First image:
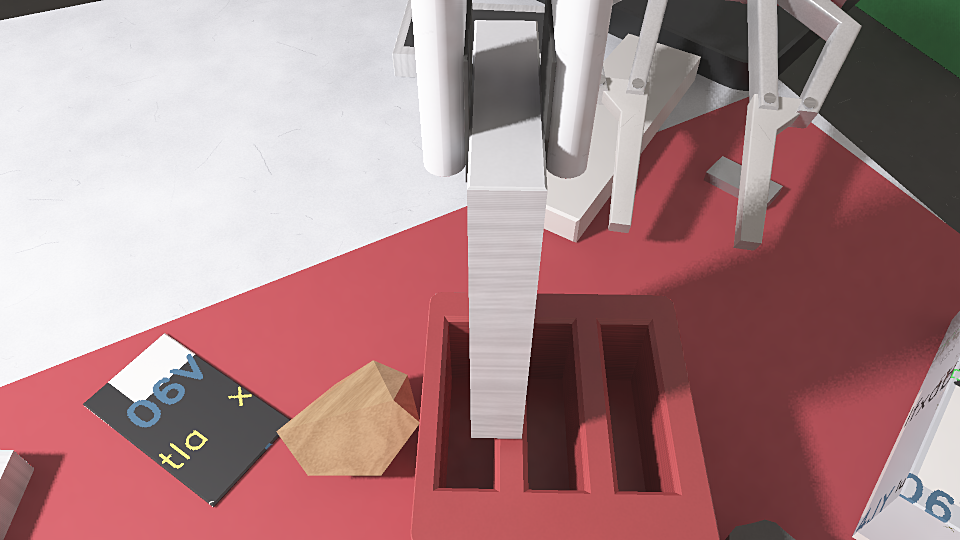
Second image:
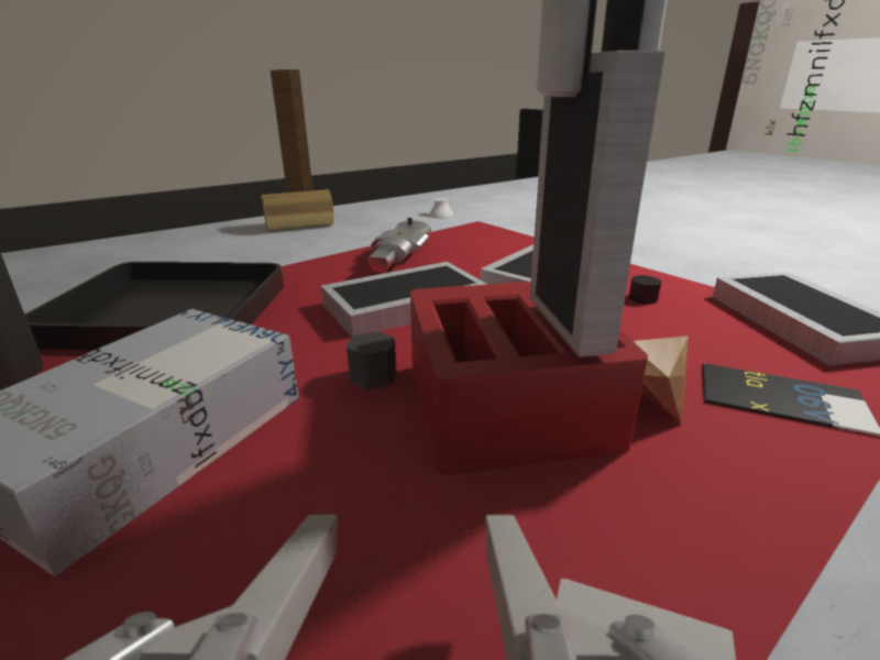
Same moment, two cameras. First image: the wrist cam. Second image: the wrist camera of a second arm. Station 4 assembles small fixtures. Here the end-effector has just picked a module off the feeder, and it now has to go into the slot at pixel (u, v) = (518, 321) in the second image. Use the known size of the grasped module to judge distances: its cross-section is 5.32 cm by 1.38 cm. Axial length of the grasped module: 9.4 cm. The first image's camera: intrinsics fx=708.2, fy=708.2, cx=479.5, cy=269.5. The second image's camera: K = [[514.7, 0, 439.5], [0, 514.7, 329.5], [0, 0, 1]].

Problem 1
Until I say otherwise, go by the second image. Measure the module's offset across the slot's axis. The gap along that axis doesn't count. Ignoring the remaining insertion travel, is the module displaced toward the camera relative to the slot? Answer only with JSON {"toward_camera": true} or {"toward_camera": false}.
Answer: {"toward_camera": true}

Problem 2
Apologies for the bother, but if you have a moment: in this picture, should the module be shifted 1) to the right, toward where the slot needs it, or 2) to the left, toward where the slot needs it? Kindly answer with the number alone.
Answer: 2

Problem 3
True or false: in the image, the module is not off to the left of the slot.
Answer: True
